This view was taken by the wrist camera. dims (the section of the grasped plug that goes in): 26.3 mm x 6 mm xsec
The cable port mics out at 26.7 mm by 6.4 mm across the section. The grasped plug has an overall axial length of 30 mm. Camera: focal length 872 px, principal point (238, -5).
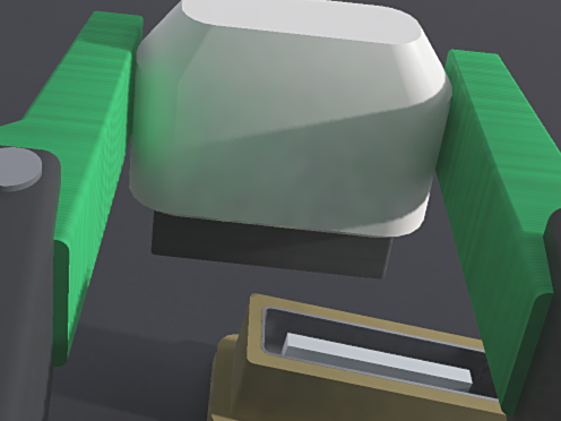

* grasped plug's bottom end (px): (267, 250)
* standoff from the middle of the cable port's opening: 5 mm

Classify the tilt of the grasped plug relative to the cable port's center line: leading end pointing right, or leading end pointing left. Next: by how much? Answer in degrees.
right, 7°

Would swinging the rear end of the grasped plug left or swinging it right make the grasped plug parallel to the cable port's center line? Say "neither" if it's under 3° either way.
right

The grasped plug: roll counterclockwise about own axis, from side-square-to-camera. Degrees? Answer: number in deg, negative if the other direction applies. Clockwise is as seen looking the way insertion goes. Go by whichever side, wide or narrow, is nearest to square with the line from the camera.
5
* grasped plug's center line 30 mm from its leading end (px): (301, 16)
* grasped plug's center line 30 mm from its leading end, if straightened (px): (337, 22)
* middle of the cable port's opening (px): (381, 352)
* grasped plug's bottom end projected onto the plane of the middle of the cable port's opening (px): (257, 283)

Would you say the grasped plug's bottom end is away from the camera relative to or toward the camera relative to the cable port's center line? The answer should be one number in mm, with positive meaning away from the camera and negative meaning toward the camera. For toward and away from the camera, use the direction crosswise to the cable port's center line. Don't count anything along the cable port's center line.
2

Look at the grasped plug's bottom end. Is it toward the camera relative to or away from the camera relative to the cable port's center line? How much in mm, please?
away, 2 mm
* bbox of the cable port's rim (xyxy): [263, 307, 503, 400]
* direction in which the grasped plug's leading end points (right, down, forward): [-0.10, 0.90, 0.42]
